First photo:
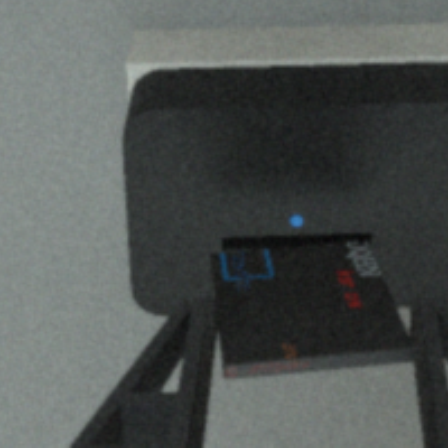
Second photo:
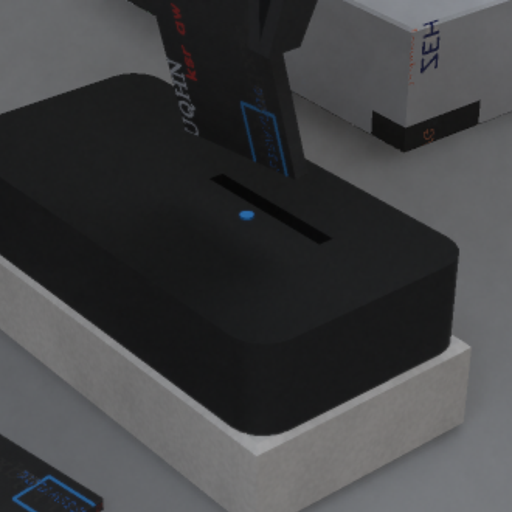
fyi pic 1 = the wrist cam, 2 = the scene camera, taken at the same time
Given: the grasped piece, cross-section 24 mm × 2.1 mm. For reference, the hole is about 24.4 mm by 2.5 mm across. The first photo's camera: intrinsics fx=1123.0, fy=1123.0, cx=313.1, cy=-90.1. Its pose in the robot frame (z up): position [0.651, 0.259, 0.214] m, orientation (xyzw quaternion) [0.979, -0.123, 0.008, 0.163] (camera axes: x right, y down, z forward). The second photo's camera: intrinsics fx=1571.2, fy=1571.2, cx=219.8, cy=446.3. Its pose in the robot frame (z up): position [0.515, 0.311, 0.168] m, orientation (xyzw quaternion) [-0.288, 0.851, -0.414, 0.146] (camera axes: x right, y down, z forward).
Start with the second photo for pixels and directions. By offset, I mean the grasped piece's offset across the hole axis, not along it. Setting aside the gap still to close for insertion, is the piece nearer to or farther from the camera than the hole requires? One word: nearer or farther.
nearer

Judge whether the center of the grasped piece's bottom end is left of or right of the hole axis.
Left

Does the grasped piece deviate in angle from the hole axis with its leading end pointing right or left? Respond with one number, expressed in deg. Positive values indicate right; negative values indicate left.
12

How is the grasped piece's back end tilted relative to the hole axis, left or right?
Left

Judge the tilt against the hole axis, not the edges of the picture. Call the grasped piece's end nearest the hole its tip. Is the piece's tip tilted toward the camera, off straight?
No.

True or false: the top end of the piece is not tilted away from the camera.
True

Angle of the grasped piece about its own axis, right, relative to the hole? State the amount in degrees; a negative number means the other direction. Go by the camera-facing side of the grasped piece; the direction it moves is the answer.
0
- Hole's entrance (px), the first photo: (296, 241)
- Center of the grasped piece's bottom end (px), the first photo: (289, 253)
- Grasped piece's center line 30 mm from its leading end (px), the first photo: (317, 355)
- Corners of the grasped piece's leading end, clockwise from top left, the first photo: (209, 253), (366, 240), (366, 253), (210, 266)
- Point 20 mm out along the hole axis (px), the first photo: (302, 322)
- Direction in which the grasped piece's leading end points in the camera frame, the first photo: [-0.14, -0.13, 0.98]
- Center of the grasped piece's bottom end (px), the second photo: (244, 151)
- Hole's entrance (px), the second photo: (269, 207)
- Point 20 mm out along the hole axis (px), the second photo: (270, 76)
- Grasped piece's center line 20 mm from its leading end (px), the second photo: (212, 16)
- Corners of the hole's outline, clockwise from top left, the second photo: (208, 178), (222, 173), (333, 238), (319, 244)
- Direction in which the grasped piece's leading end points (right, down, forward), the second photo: [0.21, 0.74, 0.64]
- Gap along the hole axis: 11 mm
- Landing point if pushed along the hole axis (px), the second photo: (244, 225)
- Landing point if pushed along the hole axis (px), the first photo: (286, 211)

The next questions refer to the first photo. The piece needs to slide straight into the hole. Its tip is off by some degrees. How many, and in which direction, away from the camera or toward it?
11 degrees, away from the camera.

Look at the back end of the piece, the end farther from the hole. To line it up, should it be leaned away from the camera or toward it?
Away

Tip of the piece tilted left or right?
Left

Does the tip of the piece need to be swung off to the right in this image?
Yes.
